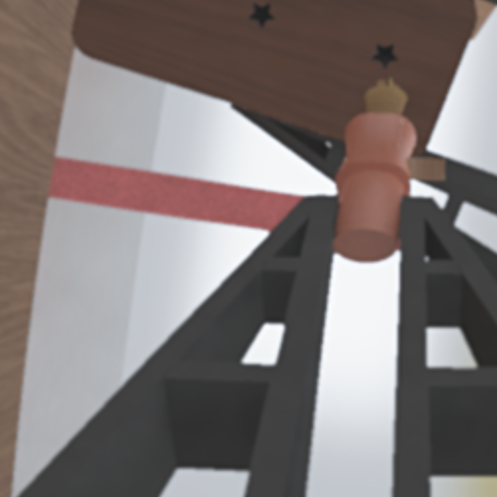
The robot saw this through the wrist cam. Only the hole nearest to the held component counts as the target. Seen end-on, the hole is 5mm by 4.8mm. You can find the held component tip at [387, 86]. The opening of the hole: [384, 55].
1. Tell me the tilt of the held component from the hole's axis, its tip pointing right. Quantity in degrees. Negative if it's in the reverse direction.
1

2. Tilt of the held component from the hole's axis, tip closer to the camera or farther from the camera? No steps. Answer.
closer

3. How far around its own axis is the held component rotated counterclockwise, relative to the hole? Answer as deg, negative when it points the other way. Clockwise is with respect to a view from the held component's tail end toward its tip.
19

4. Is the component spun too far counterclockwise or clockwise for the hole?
Counterclockwise

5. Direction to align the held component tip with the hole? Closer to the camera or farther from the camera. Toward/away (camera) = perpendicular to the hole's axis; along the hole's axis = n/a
closer

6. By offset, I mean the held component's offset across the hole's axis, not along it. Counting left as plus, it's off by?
-1.0 mm

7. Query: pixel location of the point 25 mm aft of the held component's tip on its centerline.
[379, 143]

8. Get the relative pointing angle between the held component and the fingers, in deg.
4

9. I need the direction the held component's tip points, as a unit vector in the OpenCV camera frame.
[0.02, -0.47, 0.88]

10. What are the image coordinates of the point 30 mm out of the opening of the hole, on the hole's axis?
[379, 107]

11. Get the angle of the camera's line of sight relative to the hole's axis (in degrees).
17

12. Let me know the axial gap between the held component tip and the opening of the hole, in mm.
9.9

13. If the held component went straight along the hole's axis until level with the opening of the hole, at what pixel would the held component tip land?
[388, 69]
